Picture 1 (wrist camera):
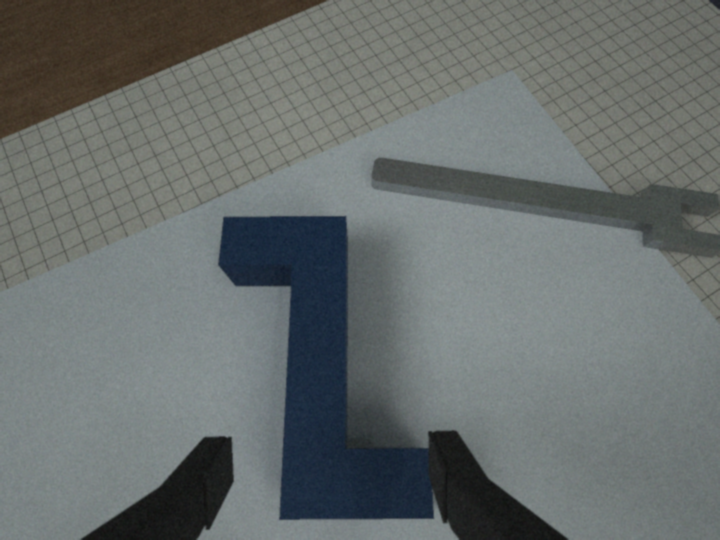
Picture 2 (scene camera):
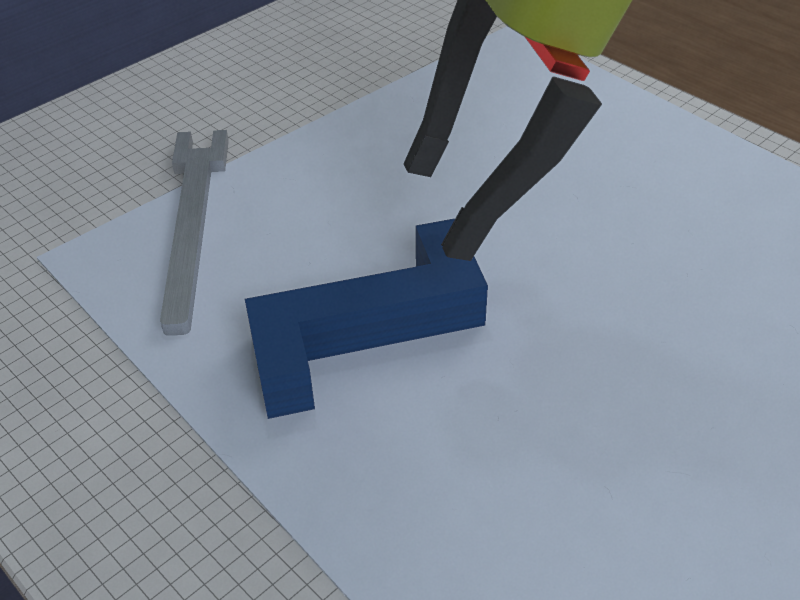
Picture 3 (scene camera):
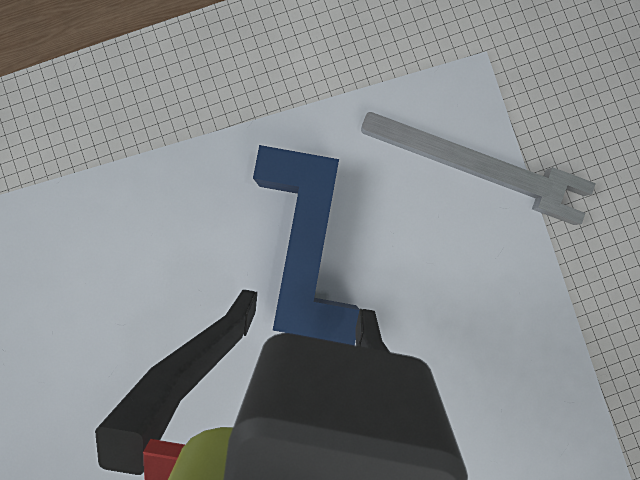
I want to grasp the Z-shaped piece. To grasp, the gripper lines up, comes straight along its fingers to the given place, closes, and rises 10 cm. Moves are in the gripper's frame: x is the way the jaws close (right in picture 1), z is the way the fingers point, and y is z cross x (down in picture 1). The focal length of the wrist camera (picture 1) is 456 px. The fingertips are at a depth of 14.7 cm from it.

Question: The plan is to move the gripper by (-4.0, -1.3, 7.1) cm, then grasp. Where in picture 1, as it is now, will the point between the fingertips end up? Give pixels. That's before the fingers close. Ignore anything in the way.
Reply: (255, 359)

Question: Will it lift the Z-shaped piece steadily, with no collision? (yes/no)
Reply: no

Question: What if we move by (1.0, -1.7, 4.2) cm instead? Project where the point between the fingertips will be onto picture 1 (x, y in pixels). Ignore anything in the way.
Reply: (360, 366)

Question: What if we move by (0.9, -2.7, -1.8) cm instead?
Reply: (358, 393)
